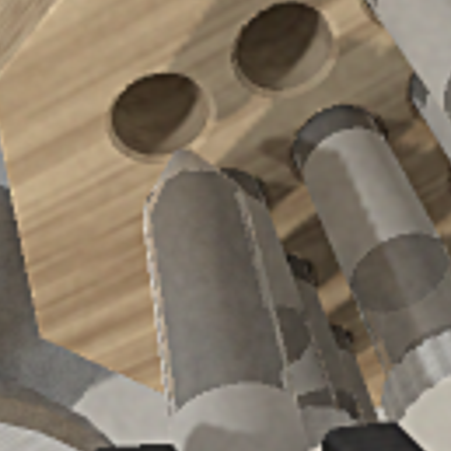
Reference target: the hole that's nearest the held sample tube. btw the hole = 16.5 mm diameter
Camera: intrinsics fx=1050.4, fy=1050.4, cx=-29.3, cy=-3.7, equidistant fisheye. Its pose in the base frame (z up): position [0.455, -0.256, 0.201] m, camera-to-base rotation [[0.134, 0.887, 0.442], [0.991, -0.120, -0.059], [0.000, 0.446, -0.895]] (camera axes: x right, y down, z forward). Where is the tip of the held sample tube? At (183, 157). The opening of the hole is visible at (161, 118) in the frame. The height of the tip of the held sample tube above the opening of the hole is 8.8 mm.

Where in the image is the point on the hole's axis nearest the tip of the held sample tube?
(170, 148)
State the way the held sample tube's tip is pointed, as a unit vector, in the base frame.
[0.00, 0.05, -1.00]
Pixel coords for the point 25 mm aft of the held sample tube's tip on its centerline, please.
(204, 260)
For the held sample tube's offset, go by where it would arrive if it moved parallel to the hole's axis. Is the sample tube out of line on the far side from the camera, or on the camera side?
On the far side from the camera, 2 mm.
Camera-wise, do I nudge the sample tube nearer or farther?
nearer
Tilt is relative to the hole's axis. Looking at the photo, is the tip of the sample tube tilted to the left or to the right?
To the right.
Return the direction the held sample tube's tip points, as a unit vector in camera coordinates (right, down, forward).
[0.05, -0.45, 0.89]
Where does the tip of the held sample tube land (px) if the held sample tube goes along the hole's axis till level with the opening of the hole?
(174, 127)
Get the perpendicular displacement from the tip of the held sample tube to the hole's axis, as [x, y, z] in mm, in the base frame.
[-2.1, -2.2, 0.0]
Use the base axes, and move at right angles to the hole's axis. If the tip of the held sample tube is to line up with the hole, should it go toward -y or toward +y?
-y
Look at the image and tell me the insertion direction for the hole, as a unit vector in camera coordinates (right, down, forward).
[0.00, -0.45, 0.89]
